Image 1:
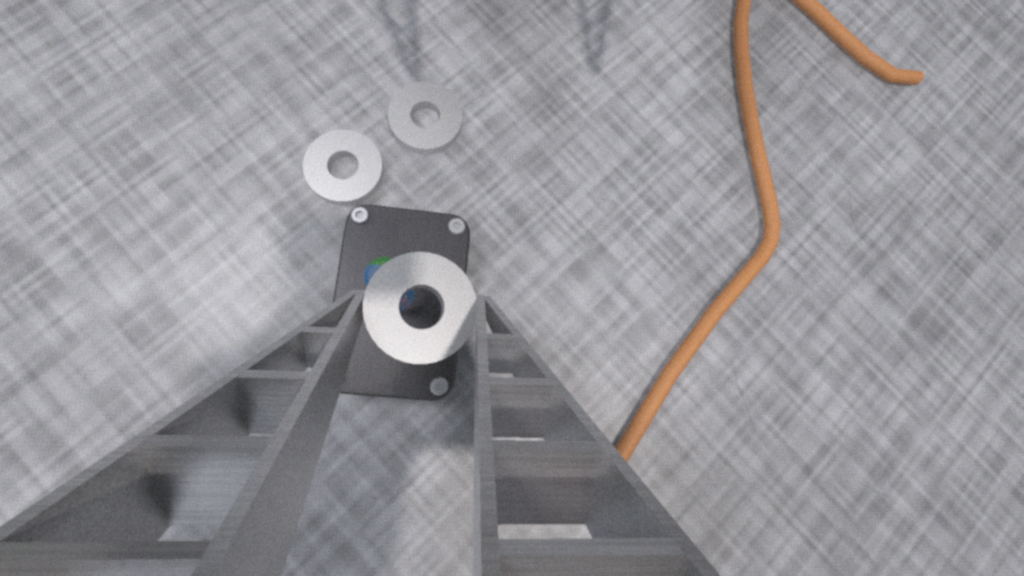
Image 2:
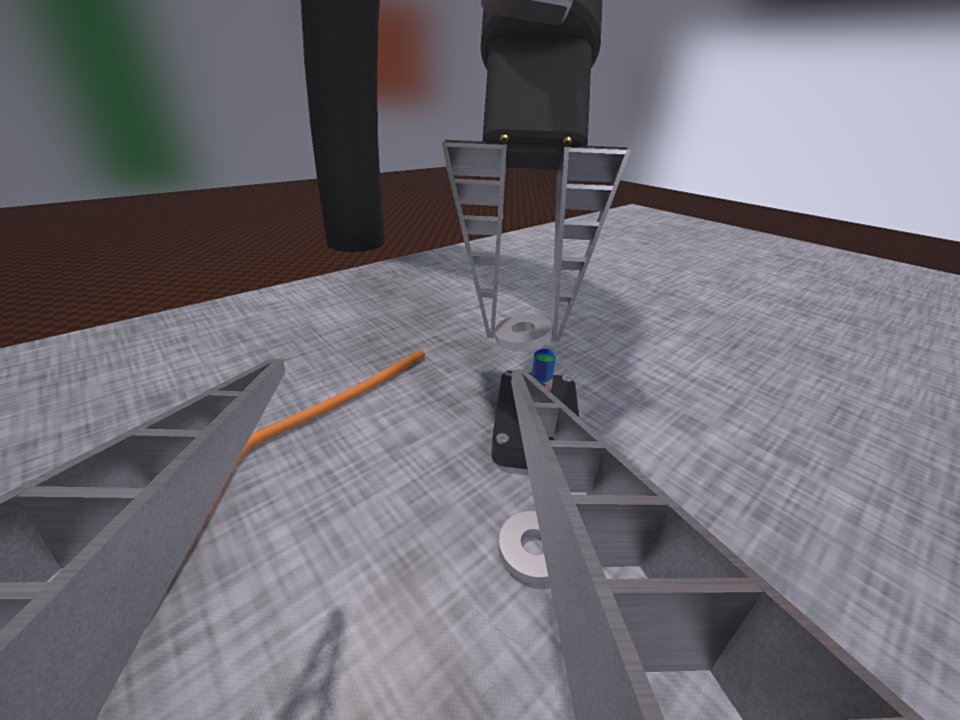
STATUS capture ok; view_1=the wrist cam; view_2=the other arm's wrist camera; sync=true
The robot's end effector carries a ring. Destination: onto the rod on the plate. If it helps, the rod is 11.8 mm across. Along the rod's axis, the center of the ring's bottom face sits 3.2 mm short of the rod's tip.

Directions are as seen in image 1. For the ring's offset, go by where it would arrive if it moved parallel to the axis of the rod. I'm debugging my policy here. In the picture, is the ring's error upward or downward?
Downward
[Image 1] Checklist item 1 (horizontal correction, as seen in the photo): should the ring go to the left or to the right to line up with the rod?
Left
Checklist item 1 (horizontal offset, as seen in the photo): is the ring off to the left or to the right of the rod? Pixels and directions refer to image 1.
Right
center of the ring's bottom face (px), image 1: (419,309)
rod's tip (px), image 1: (383,275)
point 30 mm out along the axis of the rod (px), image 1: (363,248)
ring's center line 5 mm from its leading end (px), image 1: (421,307)
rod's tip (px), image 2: (545,352)
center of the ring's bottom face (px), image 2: (523,336)
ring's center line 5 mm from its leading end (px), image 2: (523,328)
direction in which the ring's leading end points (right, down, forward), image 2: [0.15, 0.83, 0.53]
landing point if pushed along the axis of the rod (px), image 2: (523,341)
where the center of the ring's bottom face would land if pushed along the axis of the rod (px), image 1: (420,311)
